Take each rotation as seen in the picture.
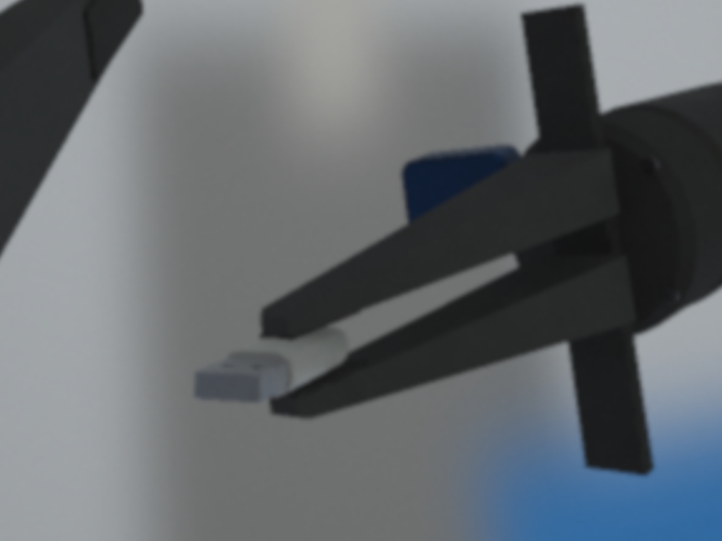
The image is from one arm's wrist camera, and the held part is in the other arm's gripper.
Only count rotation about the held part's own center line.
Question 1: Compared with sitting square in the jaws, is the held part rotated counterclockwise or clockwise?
Clockwise

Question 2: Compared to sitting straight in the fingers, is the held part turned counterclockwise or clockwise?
Clockwise
